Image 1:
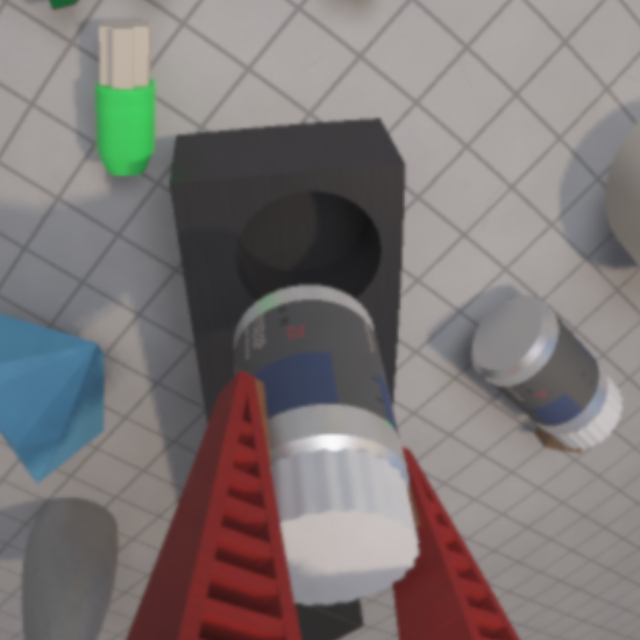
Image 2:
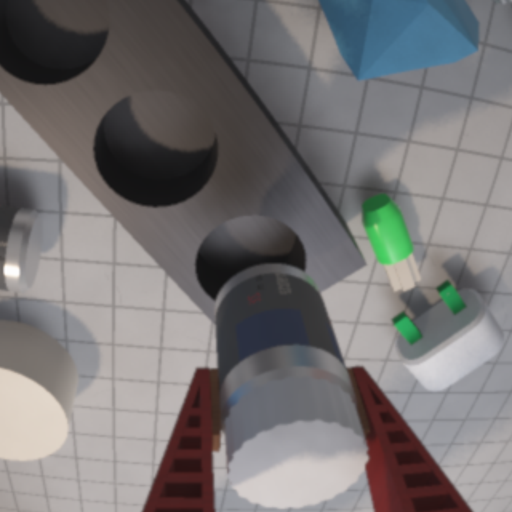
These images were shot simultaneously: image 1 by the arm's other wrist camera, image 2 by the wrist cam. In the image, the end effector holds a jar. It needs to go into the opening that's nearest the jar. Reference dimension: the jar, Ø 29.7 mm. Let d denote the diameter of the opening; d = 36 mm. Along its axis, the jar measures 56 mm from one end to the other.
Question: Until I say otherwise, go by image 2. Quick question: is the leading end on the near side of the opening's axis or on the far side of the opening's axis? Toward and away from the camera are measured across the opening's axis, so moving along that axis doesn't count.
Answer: Near side
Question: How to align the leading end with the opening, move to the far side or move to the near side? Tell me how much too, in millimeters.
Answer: Far side, 3.7 mm
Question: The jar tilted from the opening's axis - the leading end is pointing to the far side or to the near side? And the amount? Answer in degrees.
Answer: Far side, 1°
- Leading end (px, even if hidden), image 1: (303, 336)
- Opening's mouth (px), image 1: (309, 257)
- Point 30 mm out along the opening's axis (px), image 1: (324, 333)
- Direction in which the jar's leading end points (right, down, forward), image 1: [0.00, -0.59, 0.81]
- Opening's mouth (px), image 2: (251, 265)
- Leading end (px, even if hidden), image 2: (268, 306)
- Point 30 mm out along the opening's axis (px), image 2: (260, 323)
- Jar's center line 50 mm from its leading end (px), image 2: (294, 446)
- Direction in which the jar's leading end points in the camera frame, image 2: [-0.02, -0.52, 0.85]
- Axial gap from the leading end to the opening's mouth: 27.8 mm
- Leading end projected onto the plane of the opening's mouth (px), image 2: (258, 254)
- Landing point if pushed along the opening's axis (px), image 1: (292, 266)
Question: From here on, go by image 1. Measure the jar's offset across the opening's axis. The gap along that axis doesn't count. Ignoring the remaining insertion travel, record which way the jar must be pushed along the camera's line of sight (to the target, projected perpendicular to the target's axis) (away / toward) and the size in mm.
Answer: Toward, 1.6 mm
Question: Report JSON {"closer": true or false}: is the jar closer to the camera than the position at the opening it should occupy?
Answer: {"closer": false}
